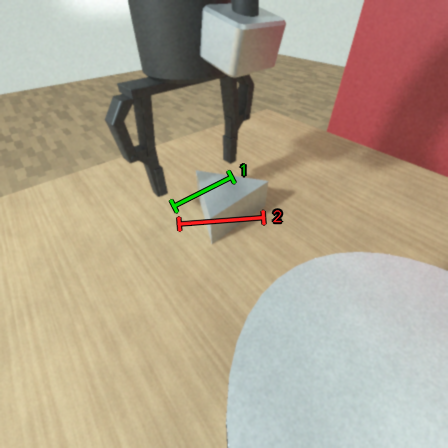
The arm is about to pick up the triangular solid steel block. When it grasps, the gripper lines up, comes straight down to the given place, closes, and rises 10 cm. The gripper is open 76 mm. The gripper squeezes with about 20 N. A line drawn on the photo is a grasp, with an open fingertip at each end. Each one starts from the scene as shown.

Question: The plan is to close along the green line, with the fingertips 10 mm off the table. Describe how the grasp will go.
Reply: It slips out of the fingers as they lift.

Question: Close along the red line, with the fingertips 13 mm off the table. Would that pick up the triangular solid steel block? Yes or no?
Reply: No
